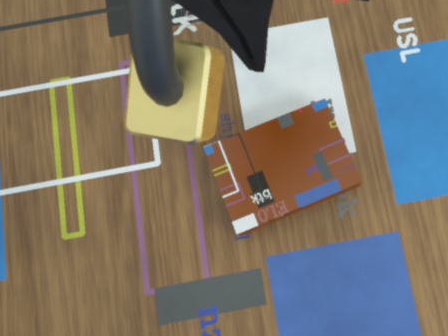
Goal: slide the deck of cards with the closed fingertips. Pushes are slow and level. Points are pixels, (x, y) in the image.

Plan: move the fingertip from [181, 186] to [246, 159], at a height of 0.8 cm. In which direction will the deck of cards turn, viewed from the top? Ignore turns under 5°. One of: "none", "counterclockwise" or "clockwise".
clockwise

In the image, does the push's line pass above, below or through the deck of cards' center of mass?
Above it

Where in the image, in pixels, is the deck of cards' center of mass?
[283, 166]

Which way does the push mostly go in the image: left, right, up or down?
right
